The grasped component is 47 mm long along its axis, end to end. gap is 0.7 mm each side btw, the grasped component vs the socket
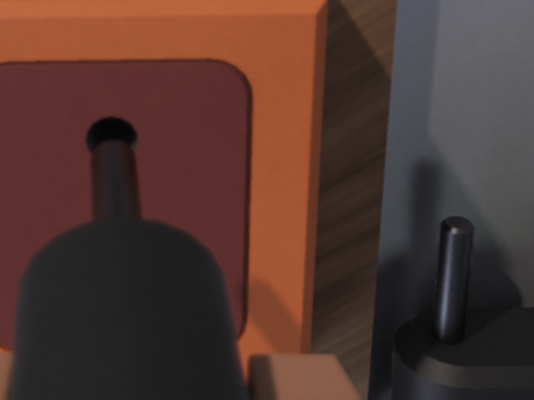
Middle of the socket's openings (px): [113, 216]
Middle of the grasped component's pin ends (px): [113, 238]
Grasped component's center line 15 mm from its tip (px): [120, 340]
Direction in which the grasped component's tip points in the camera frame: [-0.04, -0.44, 0.90]
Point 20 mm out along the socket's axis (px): [109, 324]
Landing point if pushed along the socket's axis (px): [115, 180]
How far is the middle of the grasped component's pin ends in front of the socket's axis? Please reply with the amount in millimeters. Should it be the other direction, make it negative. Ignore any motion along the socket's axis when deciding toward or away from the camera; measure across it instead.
+4.6
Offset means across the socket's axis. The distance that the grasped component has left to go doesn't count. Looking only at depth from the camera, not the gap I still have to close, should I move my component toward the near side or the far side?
Toward the far side.
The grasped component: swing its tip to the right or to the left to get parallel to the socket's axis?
Right
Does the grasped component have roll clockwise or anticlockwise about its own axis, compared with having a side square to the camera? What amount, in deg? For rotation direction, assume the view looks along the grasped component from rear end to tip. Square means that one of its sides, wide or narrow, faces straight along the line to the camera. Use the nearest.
2.5° clockwise
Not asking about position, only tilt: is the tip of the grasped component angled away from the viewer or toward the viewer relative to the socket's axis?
Toward
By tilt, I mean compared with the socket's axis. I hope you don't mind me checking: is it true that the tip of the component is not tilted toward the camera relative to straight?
No
